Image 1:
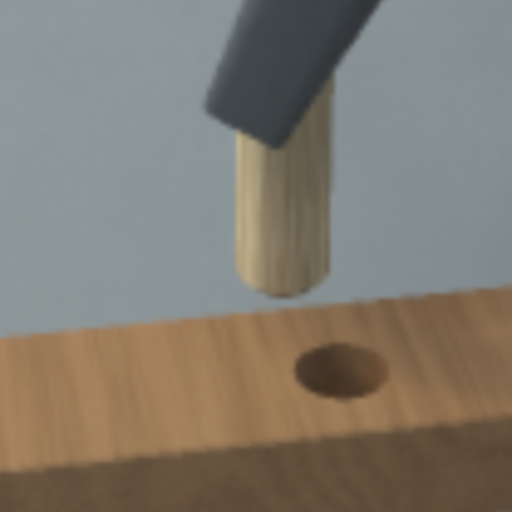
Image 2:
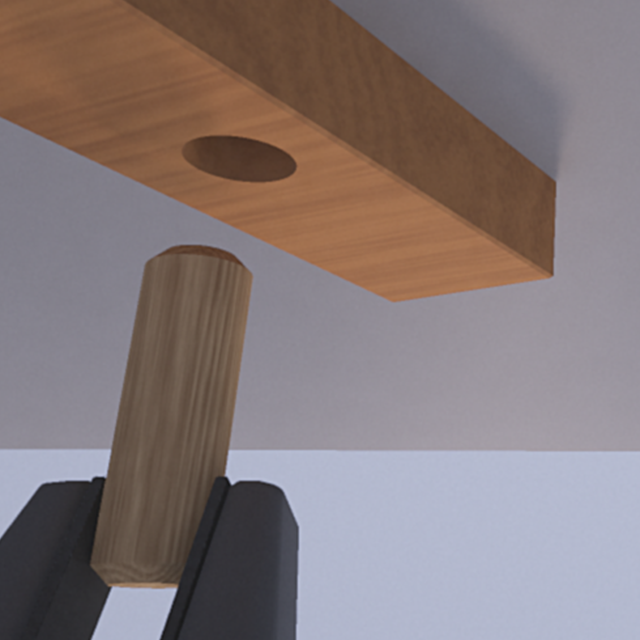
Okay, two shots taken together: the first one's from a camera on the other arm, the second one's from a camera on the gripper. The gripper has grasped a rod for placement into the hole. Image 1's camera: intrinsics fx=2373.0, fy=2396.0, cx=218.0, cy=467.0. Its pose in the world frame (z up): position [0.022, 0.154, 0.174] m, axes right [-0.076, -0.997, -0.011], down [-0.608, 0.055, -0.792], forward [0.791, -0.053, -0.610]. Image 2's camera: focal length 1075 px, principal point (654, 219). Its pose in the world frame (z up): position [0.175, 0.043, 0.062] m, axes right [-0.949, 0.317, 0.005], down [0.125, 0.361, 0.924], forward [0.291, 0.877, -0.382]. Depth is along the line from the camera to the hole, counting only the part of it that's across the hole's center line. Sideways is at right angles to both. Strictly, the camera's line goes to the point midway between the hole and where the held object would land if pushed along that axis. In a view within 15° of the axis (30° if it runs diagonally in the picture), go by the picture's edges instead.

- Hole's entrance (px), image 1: (341, 371)
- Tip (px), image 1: (283, 280)
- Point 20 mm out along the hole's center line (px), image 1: (345, 222)
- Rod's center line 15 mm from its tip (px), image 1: (284, 168)
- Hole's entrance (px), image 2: (240, 159)
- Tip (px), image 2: (202, 256)
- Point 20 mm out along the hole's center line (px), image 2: (210, 349)
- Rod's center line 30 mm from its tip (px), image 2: (155, 549)
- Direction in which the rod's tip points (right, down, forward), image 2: [-0.01, -0.92, 0.39]
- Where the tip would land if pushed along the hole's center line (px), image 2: (212, 193)
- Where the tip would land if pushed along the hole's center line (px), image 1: (282, 333)
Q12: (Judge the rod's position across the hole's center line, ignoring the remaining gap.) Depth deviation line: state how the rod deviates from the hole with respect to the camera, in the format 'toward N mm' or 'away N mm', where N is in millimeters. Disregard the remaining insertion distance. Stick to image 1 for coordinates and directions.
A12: away 8 mm
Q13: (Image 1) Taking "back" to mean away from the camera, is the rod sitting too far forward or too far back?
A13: too far back
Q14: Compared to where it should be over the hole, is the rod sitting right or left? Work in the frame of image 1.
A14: left
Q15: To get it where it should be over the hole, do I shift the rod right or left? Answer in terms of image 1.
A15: right
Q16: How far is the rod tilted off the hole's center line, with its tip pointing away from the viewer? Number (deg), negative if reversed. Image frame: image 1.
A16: 0
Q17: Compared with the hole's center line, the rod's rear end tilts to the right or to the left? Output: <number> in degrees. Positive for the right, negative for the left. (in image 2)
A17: 0
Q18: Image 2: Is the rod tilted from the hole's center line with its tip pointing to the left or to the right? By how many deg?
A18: 0°
